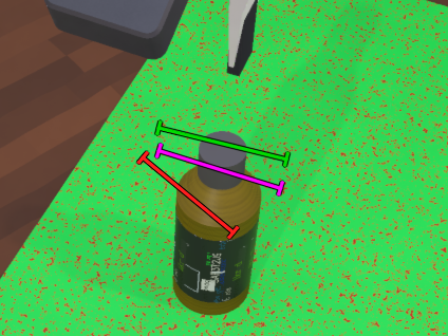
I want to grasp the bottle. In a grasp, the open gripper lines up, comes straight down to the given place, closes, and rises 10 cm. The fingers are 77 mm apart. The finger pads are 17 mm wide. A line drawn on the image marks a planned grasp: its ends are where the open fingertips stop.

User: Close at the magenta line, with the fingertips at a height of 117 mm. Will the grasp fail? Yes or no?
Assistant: No
